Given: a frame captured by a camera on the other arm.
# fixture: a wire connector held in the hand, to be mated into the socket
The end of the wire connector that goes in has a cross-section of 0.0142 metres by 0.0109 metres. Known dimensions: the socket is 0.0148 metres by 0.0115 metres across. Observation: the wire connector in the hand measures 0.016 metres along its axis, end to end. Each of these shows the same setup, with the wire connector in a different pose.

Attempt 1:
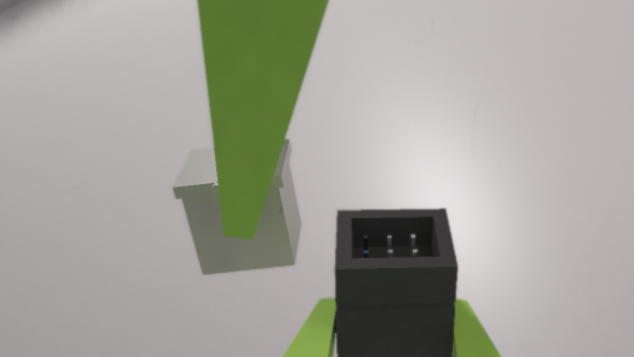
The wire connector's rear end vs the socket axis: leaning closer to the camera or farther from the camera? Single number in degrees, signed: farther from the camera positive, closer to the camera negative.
2
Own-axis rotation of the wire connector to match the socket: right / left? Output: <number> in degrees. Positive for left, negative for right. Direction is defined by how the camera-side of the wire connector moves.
-1
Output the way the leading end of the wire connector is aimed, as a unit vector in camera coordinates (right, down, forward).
[0.11, 0.90, 0.41]
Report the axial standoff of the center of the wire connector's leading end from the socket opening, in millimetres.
3.5 mm

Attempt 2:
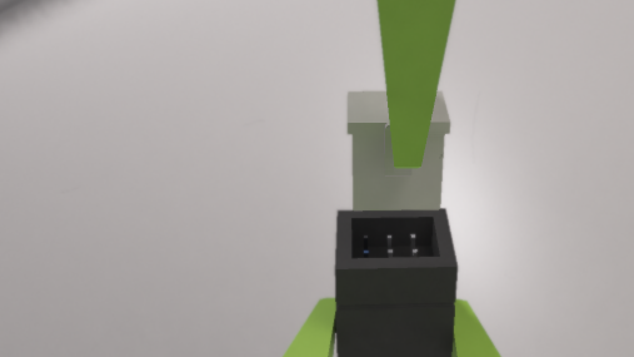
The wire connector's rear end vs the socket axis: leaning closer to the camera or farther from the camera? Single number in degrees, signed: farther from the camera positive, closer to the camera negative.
0
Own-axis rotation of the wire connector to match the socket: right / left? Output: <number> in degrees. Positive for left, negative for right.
0
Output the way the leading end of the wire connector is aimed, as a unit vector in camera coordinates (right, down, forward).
[-0.02, 0.90, 0.43]
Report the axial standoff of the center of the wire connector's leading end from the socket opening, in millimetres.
9.0 mm

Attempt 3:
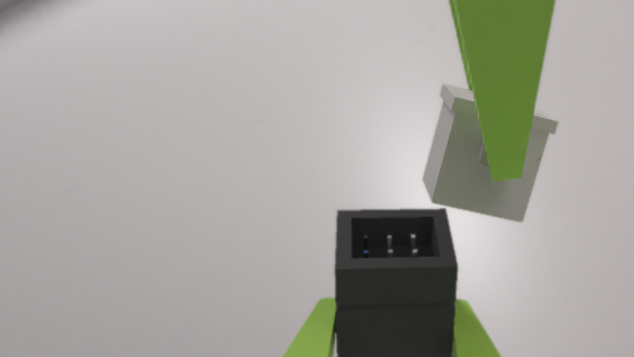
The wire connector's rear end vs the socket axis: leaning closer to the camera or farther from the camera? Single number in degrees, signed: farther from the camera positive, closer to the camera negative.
16
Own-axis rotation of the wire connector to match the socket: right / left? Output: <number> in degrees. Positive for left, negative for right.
0
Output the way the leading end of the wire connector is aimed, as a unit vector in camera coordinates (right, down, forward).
[-0.25, 0.95, 0.17]
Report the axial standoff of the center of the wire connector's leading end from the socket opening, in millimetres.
13.1 mm

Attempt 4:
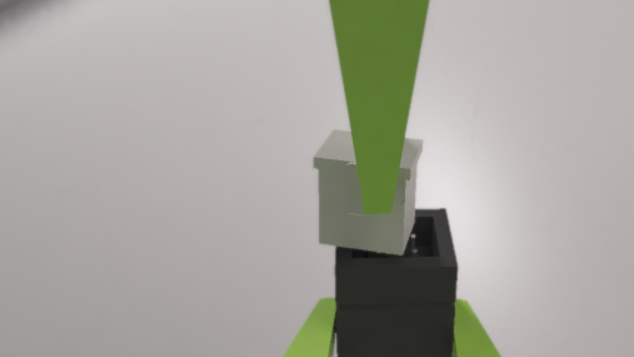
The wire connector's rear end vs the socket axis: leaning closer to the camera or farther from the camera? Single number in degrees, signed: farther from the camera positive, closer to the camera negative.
5
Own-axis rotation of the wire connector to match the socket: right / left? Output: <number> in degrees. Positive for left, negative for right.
-15
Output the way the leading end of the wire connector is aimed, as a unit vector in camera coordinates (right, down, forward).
[-0.04, 0.93, 0.36]
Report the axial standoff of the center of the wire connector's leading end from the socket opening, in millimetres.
1.0 mm

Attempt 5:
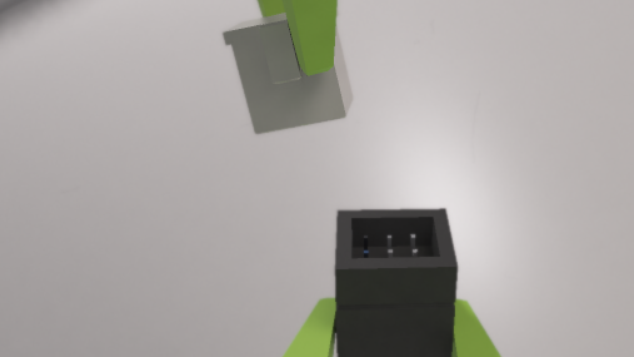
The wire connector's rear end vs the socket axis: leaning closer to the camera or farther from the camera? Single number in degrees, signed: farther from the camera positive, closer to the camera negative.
12
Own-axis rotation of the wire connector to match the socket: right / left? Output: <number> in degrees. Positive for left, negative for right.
-4
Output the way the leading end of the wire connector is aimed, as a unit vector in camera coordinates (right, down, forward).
[0.20, 0.95, 0.24]
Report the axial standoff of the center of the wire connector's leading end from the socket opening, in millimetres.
23.3 mm
